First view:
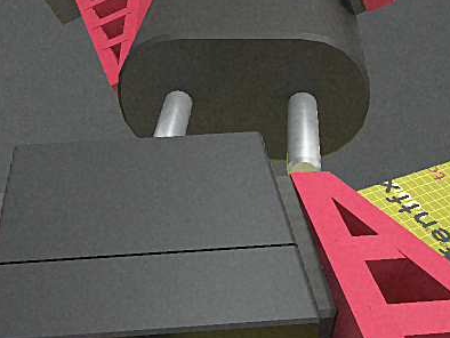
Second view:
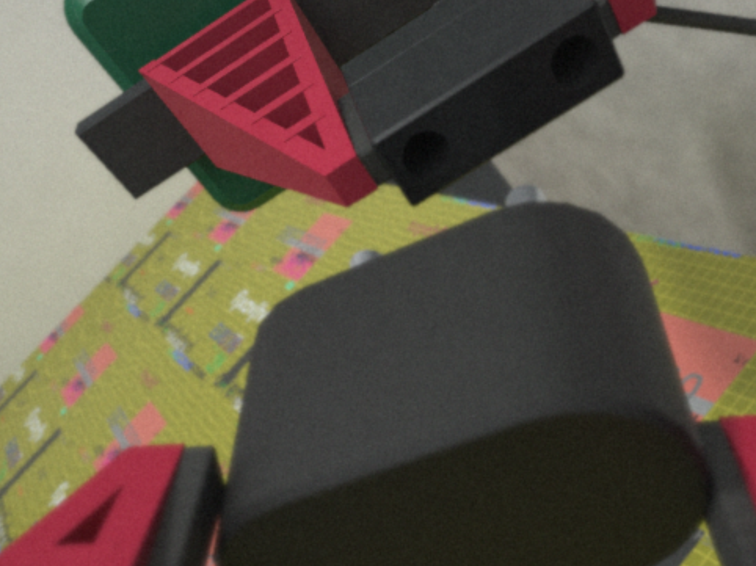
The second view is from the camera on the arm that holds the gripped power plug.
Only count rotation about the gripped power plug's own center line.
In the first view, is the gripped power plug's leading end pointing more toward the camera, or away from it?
Toward

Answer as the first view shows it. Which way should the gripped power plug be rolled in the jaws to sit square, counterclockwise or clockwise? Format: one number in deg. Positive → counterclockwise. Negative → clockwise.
+23
